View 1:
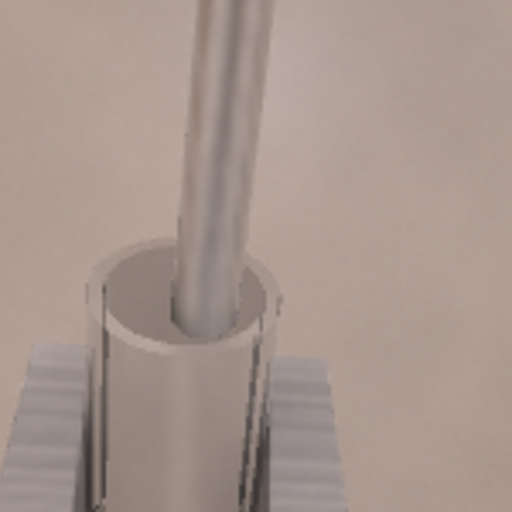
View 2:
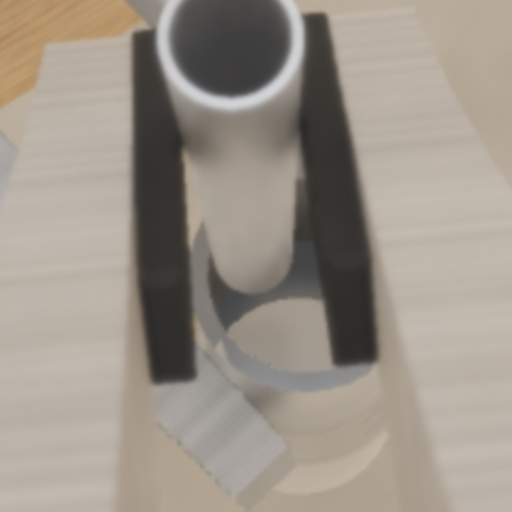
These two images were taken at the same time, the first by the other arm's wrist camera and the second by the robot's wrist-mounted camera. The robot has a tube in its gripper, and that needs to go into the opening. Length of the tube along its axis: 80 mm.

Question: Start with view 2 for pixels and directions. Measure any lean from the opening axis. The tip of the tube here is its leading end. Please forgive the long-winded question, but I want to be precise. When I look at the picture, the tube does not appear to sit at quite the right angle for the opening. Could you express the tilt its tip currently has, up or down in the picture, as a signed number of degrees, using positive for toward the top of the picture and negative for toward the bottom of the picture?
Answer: +2°

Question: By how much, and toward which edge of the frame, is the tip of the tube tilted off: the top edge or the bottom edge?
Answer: 2° toward the top edge

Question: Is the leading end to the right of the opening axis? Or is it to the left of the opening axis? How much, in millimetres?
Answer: 4 mm left

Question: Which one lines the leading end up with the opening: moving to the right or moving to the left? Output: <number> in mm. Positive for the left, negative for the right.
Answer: -4

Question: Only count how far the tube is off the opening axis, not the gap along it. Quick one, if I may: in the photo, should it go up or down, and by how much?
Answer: Down, 2 mm

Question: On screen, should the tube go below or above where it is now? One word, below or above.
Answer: below

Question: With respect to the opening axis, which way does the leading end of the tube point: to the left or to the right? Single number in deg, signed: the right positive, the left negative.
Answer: 0
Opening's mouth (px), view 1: [184, 293]
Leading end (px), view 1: [203, 318]
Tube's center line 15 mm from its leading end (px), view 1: [217, 177]
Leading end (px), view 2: [252, 254]
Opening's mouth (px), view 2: [304, 274]
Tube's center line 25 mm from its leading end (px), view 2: [248, 211]
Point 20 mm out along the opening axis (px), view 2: [305, 230]
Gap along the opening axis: 0 mm
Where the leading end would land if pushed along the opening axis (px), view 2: [252, 254]
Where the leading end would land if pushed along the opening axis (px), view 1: [203, 320]

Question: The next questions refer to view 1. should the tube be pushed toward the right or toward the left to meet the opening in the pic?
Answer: toward the left

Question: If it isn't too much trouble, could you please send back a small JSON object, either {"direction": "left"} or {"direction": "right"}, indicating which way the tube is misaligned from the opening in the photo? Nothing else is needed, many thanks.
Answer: {"direction": "right"}
